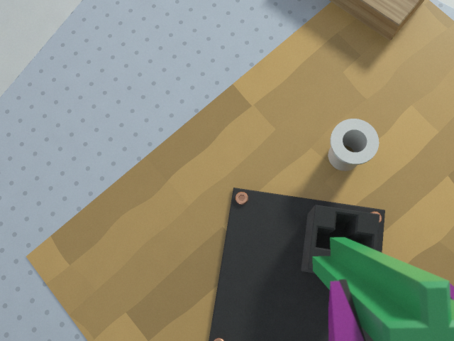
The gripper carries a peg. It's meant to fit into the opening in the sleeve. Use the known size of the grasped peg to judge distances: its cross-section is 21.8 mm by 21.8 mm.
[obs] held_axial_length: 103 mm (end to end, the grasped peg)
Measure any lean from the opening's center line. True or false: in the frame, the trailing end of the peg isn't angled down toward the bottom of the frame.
False
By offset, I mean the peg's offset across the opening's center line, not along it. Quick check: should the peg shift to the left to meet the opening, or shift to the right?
It should shift to the right.
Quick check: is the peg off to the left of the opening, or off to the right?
It's off to the left.
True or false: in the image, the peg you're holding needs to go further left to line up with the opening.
False
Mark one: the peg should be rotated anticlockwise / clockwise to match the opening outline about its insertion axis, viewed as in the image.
clockwise
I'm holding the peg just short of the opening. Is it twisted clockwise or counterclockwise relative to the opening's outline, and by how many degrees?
Counterclockwise, 10 degrees.
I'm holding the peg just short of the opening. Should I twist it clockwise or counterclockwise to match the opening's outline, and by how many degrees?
Clockwise, 10 degrees.
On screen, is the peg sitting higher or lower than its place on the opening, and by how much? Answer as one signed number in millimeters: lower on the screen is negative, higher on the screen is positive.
-9.9 mm
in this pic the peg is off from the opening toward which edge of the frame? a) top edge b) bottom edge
b
